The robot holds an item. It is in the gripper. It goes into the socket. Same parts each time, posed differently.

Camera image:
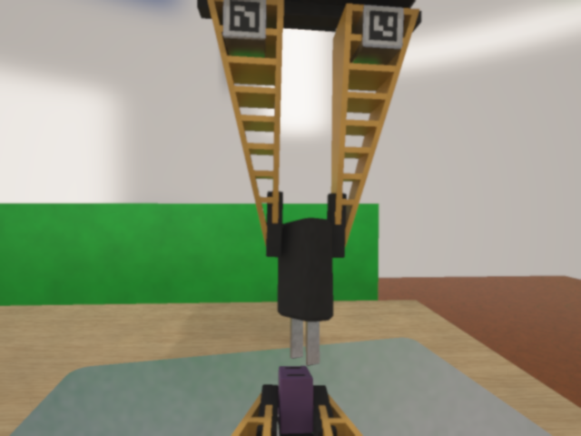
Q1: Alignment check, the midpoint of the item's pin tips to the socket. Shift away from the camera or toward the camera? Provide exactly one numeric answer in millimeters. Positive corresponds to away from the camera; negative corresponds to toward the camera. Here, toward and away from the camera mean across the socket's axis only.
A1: -2.5
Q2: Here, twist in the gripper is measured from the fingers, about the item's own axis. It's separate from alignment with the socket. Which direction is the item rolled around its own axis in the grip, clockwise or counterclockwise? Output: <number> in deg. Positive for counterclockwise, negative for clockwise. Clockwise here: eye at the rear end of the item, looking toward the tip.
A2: +27
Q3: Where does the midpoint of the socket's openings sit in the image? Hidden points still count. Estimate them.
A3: (294, 371)

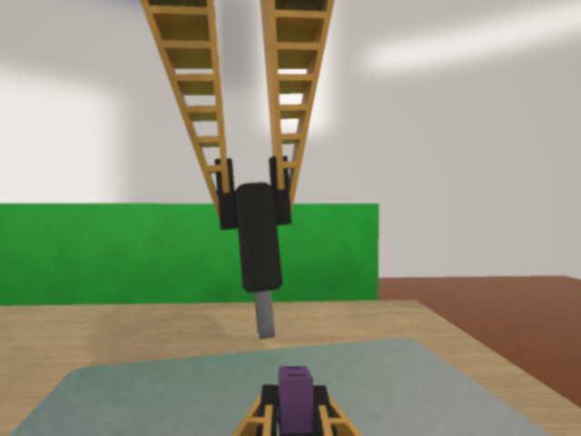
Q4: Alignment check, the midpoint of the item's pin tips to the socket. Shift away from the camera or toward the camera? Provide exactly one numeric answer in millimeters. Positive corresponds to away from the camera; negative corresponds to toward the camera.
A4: +8.5
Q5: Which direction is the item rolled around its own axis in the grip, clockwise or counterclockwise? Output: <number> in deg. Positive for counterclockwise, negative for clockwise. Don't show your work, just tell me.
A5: 0
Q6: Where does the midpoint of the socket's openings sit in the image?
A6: (294, 371)

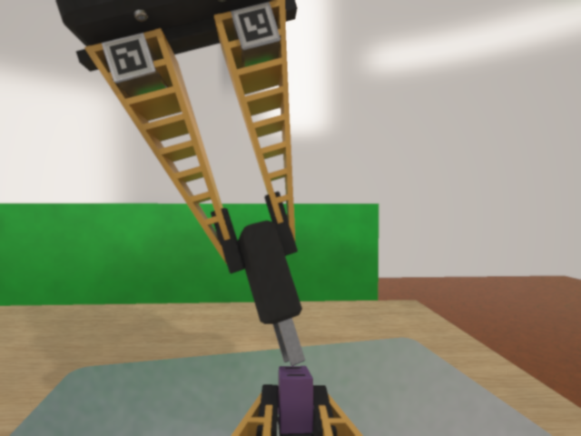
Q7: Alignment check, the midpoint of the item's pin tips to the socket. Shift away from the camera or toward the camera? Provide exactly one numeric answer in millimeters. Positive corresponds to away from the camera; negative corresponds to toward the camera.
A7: -1.6
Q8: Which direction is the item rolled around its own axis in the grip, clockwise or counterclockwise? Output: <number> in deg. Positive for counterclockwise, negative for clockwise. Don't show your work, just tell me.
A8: +14
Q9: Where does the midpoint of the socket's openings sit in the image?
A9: (294, 371)

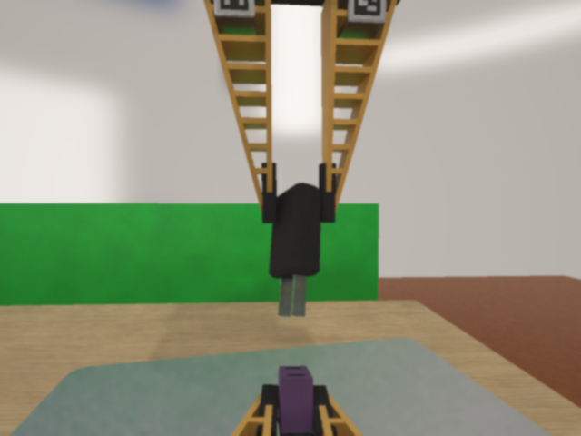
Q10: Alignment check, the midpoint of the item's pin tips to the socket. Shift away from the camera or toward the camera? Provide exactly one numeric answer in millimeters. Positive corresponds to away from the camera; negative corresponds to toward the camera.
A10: -4.2
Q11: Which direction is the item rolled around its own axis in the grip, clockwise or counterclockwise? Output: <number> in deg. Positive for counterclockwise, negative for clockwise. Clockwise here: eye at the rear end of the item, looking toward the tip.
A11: +26
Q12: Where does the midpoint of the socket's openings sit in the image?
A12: (294, 371)

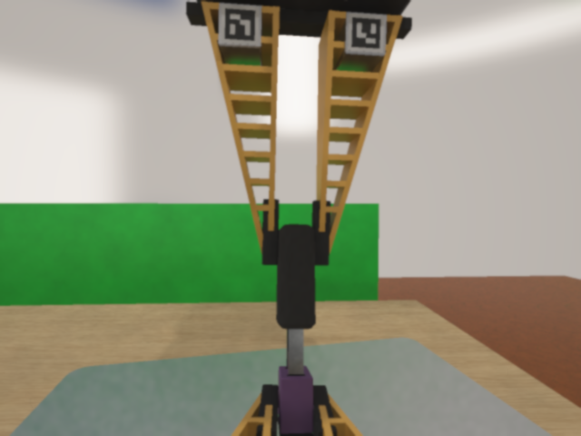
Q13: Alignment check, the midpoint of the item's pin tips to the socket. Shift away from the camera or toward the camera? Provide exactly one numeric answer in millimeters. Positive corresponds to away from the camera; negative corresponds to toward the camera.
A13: 0.0
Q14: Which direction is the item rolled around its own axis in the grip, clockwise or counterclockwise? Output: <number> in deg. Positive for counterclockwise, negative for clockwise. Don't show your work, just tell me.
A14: 0
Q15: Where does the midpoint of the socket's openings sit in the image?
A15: (294, 371)

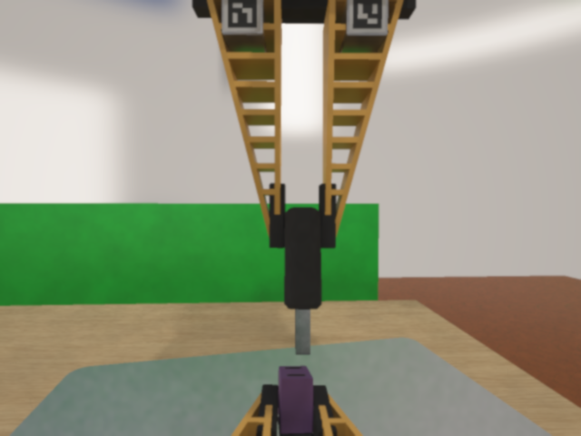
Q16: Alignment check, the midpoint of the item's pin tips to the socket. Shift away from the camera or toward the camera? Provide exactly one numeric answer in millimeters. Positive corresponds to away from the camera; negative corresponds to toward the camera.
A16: -0.2
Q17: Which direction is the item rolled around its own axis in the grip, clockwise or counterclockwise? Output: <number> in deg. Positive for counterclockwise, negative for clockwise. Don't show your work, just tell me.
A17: 0
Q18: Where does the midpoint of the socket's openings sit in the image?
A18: (294, 371)

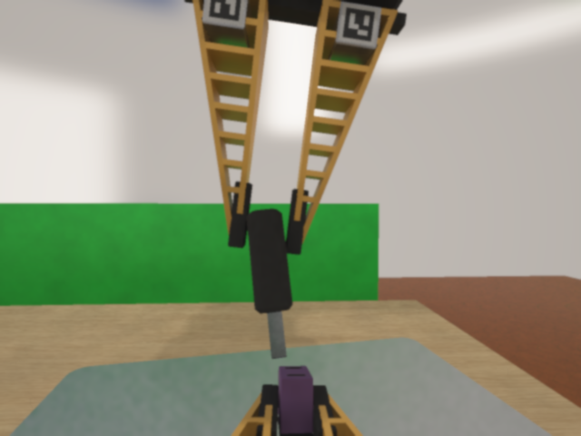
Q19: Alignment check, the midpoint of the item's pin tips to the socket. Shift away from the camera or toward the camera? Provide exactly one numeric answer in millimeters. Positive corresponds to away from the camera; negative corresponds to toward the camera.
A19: +1.5
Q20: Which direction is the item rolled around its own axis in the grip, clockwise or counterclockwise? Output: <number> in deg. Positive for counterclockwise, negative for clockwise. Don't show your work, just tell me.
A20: 0
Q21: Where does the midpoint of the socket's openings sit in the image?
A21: (294, 371)
